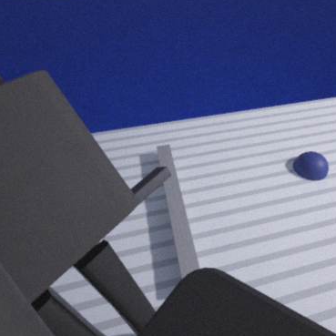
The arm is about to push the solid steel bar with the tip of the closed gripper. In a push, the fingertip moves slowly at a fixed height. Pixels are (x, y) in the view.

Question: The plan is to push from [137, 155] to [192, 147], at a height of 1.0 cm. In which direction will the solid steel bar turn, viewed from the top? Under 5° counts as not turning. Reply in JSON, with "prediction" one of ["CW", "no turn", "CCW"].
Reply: {"prediction": "CW"}
